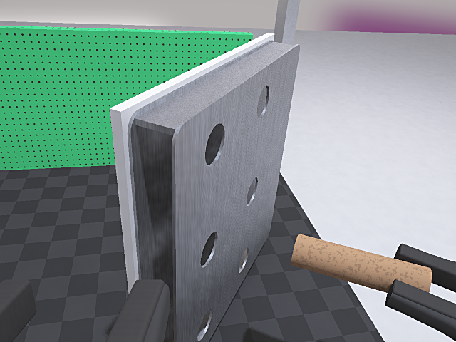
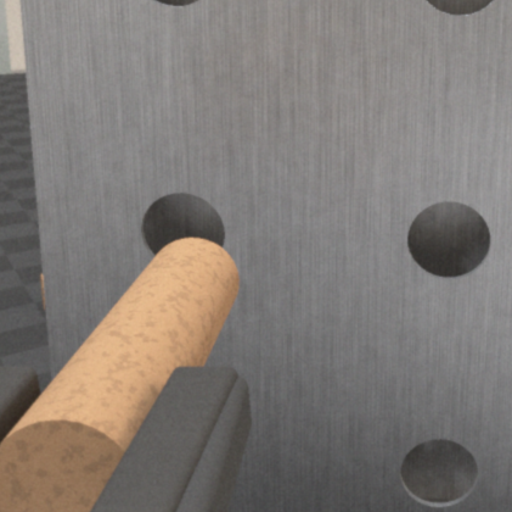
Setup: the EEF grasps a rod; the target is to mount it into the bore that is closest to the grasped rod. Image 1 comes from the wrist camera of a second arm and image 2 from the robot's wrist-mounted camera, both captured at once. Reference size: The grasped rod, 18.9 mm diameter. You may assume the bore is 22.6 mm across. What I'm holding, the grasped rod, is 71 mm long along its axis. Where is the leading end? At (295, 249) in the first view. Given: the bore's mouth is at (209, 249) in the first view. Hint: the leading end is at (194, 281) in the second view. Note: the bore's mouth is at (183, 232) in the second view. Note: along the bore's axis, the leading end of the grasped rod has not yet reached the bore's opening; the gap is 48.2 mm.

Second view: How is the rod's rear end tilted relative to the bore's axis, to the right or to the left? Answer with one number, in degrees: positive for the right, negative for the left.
2
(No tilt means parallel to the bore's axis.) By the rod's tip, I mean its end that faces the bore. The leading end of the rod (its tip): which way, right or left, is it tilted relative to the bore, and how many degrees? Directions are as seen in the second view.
Left, 2°
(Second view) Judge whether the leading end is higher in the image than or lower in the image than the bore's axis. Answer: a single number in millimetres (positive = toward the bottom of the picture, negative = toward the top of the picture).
-7.8
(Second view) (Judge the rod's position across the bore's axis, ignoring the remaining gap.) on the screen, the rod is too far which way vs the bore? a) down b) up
b
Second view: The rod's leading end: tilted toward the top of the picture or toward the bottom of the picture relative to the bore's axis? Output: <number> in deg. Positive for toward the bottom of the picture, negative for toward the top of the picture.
3
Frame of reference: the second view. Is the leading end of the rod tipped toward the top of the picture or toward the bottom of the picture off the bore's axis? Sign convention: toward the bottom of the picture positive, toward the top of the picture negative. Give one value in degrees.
3
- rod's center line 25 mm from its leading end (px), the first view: (338, 261)
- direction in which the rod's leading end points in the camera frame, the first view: [-0.93, -0.20, 0.32]
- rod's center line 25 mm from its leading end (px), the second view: (161, 332)
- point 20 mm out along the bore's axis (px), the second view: (159, 262)
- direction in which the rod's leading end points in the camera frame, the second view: [-0.04, -0.19, 0.98]
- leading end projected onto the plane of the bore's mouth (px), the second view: (243, 205)
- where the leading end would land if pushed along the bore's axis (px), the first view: (221, 223)
